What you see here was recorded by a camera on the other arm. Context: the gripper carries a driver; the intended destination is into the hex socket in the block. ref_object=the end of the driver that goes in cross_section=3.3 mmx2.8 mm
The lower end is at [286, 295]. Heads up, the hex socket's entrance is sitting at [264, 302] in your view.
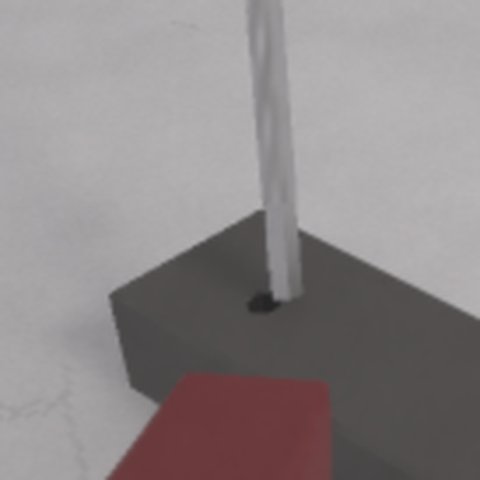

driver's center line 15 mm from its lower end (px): [275, 147]
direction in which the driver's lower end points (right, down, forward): [0.00, 0.94, 0.34]
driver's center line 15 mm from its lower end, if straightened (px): [265, 161]
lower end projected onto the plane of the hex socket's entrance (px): [289, 308]

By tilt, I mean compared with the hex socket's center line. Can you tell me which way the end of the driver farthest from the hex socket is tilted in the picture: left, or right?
Right

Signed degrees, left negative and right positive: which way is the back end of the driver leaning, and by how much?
+4°

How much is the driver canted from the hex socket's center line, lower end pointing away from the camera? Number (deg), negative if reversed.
-10

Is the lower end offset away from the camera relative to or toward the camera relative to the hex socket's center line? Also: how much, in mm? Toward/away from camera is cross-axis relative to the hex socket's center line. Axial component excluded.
toward, 1.9 mm

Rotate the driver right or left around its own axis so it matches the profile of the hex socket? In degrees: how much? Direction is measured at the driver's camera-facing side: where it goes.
Unclear from this view: probably between 9° left and 33° right. A closer look or another angle would help.
